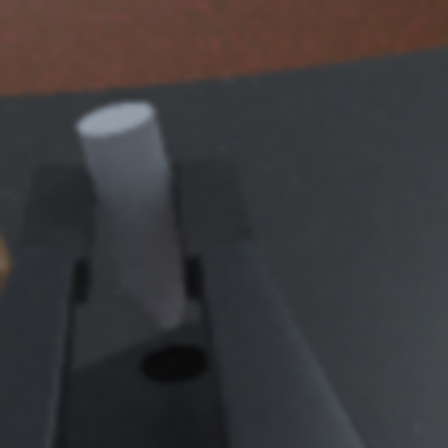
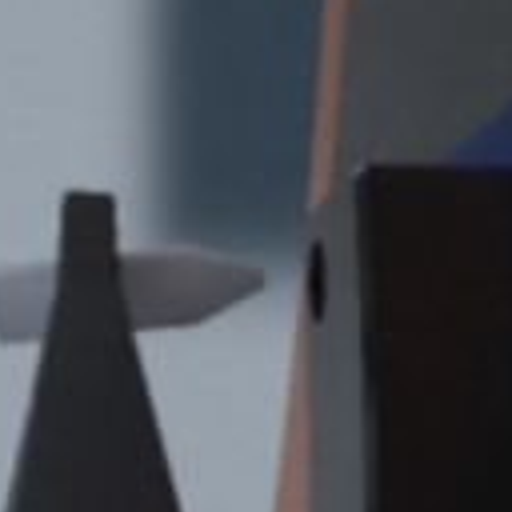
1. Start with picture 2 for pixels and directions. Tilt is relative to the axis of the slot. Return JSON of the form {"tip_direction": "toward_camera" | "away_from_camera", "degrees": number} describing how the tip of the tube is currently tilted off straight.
{"tip_direction": "toward_camera", "degrees": 2.9}
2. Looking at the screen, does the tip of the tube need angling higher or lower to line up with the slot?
Lower
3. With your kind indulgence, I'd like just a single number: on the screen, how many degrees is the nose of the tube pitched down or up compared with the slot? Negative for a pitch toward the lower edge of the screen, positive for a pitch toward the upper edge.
+5.4°
